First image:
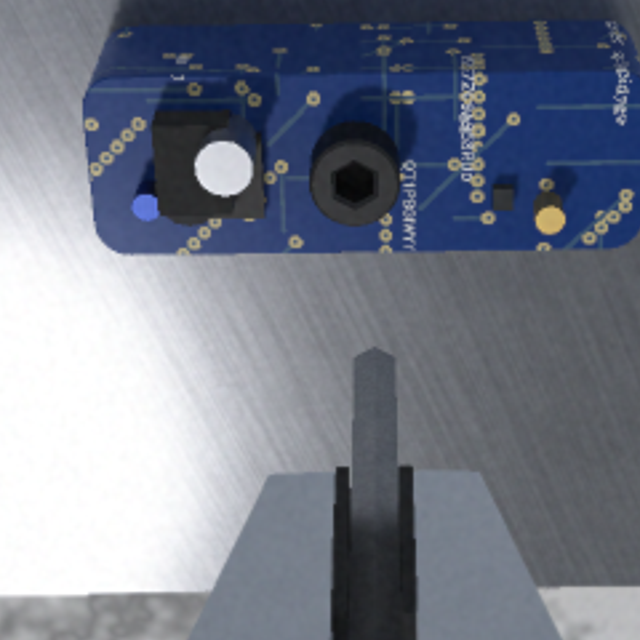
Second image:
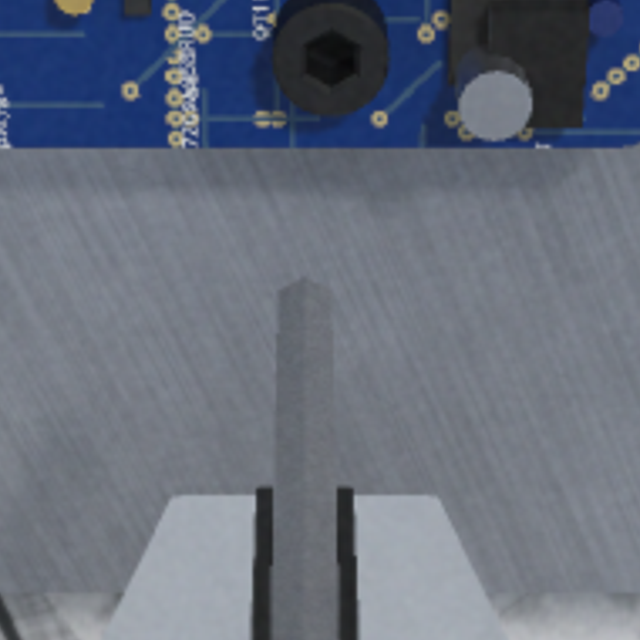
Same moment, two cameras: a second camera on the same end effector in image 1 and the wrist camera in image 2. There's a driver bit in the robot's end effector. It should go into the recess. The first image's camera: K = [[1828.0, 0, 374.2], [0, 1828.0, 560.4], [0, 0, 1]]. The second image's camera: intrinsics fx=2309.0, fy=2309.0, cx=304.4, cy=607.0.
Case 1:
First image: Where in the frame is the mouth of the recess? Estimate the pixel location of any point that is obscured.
(354, 185)
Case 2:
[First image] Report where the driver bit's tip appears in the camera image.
(375, 366)
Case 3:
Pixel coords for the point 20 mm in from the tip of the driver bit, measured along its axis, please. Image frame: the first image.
(375, 484)
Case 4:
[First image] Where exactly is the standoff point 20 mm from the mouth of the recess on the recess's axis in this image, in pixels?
(353, 262)
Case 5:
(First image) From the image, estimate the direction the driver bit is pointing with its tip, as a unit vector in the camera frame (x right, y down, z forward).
[0.00, -0.56, 0.83]
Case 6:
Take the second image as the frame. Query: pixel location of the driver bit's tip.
(304, 302)
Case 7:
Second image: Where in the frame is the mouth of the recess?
(330, 62)
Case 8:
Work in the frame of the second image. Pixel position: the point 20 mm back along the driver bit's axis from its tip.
(304, 447)
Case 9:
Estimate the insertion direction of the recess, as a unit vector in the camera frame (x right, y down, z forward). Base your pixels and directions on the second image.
[0.00, -0.56, 0.83]
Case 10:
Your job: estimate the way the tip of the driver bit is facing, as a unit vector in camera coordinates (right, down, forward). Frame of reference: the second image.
[0.00, -0.56, 0.83]
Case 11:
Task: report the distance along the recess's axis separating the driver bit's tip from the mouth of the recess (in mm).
43.8 mm
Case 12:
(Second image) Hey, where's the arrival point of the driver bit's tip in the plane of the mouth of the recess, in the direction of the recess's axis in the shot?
(304, 71)
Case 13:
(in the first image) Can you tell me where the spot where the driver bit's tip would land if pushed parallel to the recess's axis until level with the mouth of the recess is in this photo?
(374, 177)
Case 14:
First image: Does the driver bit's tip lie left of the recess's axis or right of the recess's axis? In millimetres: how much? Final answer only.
right, 2.2 mm
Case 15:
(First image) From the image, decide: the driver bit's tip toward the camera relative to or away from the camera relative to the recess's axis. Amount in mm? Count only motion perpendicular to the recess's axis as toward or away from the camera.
toward, 0.9 mm
